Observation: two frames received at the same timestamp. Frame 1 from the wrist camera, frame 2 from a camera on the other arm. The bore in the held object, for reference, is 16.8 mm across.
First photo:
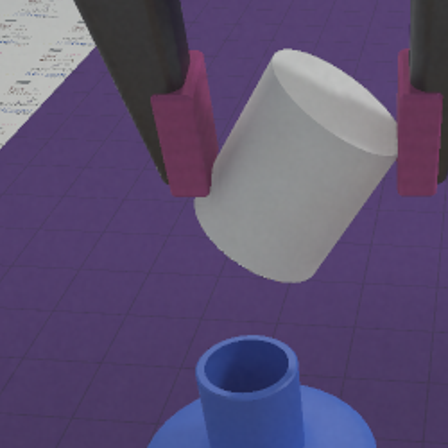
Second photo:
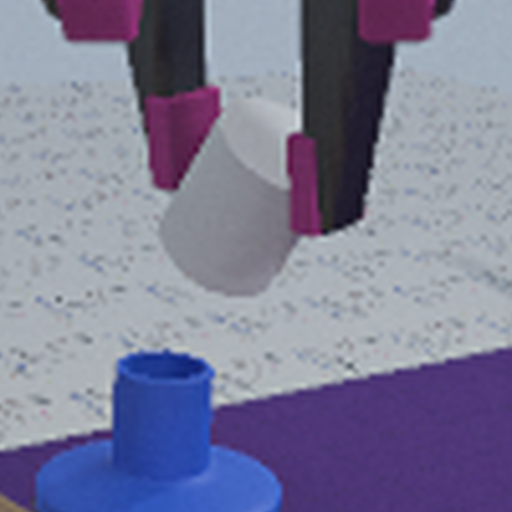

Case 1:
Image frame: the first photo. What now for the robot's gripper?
Tilt the held object's top 33° left and 7° away from the camera, pivoting on its leading end. Shift the held object 4.1 mm left and 6.9 mm toward the camera. Then guide it straight on.

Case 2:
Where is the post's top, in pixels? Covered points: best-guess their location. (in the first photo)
(246, 365)

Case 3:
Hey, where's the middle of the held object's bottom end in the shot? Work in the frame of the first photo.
(257, 233)

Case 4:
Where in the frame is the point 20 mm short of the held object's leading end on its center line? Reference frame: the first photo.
(326, 123)

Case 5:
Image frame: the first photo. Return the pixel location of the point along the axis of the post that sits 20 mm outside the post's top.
(230, 254)

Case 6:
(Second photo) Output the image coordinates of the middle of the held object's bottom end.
(216, 251)

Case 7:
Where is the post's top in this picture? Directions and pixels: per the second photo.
(164, 366)

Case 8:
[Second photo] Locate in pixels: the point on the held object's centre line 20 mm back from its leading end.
(271, 161)

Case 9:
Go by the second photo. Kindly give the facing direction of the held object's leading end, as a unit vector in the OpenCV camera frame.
[-0.48, 0.58, 0.66]

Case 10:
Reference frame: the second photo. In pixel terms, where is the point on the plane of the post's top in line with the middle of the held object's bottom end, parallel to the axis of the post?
(210, 362)

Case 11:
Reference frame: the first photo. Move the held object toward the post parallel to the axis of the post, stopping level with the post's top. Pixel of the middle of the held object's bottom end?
(269, 336)

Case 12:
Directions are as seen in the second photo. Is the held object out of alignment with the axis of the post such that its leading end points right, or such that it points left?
Left

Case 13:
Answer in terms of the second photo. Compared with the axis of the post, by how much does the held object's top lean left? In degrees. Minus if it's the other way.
-22
